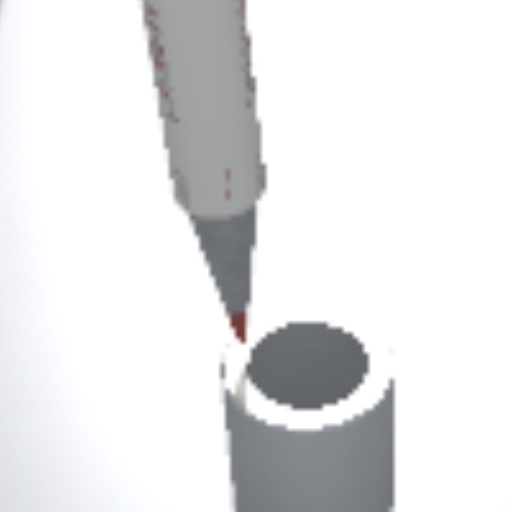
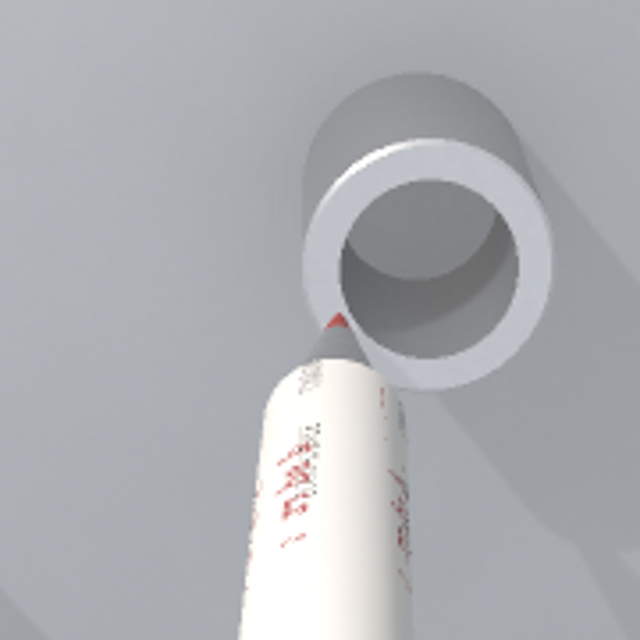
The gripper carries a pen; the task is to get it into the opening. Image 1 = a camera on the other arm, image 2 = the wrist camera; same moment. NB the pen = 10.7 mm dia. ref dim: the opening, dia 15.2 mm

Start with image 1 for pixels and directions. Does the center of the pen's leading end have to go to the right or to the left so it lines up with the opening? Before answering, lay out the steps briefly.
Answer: Leading end at (241, 340), opening at (307, 364)
Gap along the axis ≈ 2.3 mm
Pushed straight in, it lands at (242, 353)
Its miss has a component of 64.4 px to the left
Scale that way ≈ 8.1 px/mm
Offset = 64.4 / 8.1 = 8.0 mm
Final answer: Right
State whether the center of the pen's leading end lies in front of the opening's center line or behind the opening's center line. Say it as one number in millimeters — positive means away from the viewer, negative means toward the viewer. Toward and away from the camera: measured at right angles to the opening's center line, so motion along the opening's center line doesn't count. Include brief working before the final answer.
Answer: Image 1: leading end at (241, 340), opening at (307, 364)
Image 2: leading end at (338, 319), opening at (429, 271)
Let g be the gap along the axis, d the offset away from image 1's camera, and s the offset to the right in image 1
s ≈ -8.0 mm
In image 1 it looks 3.3 mm out along the axis: 0.69 g + 0.72 d + 0.02 s = 3.3
In image 2 it looks 2.5 mm out along the axis: 0.27 g - 0.82 d - 0.5 s = 2.5
Solving: g = 2.3 mm, d = 2.6 mm
Final answer: 2.6
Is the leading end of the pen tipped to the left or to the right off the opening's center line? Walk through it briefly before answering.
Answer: Leading end at (241, 340)
30 mm back along its center line: (214, 152)
If it were straight, that would be at (225, 150)
The difference has a component of 10.7 px to the left
At about 9.06 px/mm, that's 10.7 / 9.06 = 1.2 mm
Its back end leans asin(1.2 / 30) = 2° that way, so its leading end points to the right
Final answer: Right
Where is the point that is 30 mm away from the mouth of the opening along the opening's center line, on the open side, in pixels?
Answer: (299, 176)
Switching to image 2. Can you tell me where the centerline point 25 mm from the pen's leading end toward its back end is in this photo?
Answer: (334, 428)
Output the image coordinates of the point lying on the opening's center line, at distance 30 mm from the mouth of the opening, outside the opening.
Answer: (448, 385)
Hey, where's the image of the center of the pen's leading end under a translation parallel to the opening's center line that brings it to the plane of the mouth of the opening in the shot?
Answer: (338, 311)
